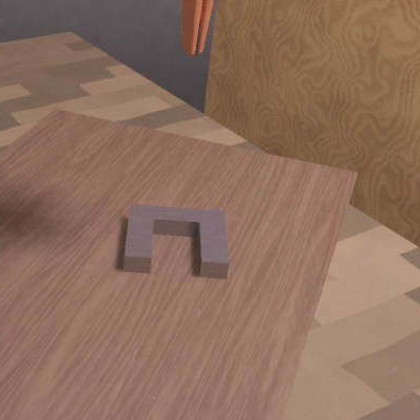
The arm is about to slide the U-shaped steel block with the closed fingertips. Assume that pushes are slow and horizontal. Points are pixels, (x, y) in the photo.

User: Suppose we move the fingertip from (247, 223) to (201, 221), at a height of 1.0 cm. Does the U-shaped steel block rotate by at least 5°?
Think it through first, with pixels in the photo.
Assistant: In the photo, it goes mostly left.
The center of mass is at (175, 235).
The push's line passes above the center of mass.
Pushing left, above the center of mass, turns it counterclockwise.
Answer: Yes.
